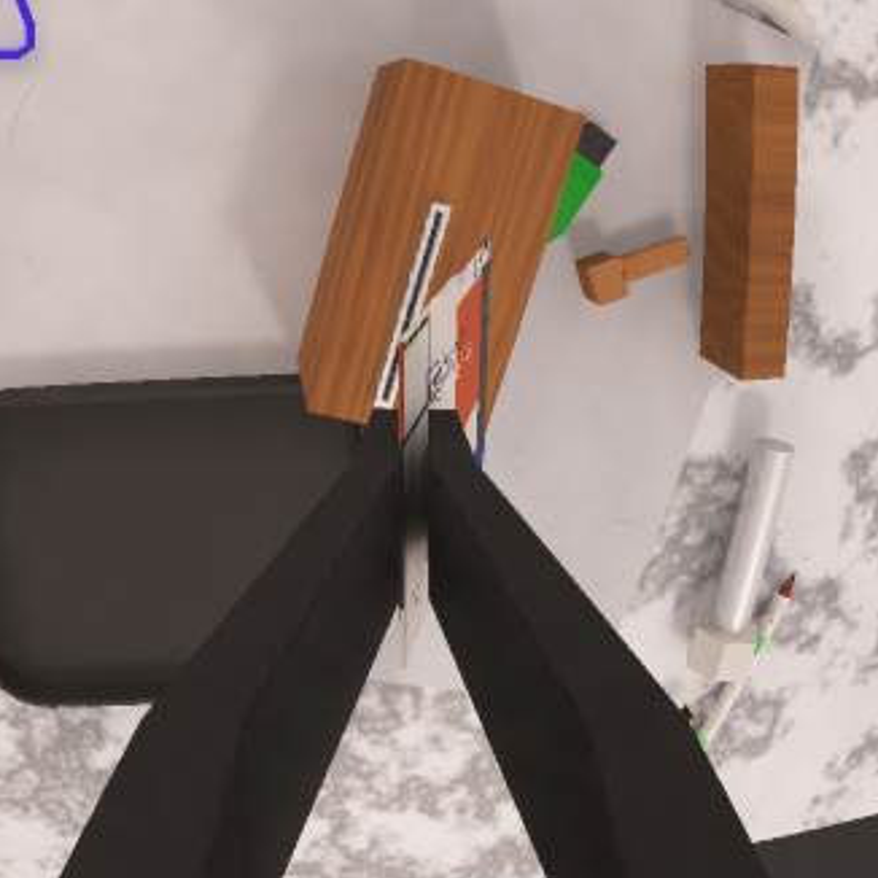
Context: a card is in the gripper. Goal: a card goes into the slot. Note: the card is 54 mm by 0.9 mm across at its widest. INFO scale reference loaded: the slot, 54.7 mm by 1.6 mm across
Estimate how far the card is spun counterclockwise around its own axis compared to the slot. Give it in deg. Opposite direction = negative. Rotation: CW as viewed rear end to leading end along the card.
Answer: 16
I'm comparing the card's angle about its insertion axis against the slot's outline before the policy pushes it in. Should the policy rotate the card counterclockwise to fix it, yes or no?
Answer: No.
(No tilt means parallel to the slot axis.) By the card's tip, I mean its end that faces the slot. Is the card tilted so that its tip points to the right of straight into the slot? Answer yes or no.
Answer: yes
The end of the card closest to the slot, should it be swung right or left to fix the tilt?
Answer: It should be swung left.
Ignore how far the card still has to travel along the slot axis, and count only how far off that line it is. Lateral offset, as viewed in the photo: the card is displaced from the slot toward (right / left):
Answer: Right
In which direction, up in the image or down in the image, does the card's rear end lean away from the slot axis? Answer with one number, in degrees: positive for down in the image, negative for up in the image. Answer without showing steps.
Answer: 2
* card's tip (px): [485, 352]
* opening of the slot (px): [411, 307]
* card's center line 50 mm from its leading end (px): [446, 431]
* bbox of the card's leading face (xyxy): [480, 242, 490, 455]
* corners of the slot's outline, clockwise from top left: [436, 213], [442, 215], [388, 399], [382, 398]
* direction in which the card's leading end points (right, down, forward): [0.21, -0.41, 0.89]
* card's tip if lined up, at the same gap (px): [445, 350]
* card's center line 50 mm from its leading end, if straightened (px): [552, 424]
